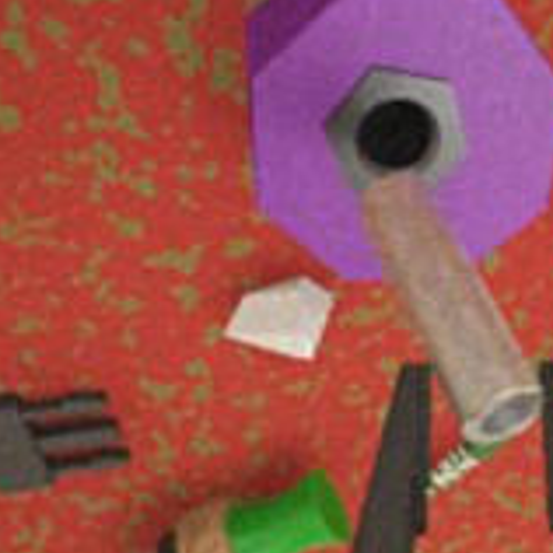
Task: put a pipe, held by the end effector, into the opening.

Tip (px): (394, 204)
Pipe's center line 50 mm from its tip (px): (505, 416)
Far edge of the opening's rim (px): (408, 171)
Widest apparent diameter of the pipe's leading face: 77 px
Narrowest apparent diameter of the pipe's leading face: 54 px
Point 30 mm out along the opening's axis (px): (426, 216)
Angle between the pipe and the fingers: 24 degrees
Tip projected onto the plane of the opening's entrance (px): (374, 144)
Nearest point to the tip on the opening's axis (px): (420, 200)
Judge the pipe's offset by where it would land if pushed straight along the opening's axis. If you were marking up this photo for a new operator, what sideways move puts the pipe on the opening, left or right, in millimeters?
Right, 4.8 mm
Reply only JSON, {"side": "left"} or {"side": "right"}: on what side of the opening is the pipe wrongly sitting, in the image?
{"side": "left"}
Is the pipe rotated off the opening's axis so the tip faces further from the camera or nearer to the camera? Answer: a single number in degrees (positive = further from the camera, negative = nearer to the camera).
-16
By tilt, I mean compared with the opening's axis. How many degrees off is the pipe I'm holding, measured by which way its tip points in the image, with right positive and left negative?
-7°
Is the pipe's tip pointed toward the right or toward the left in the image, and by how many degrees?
Toward the left, 7°
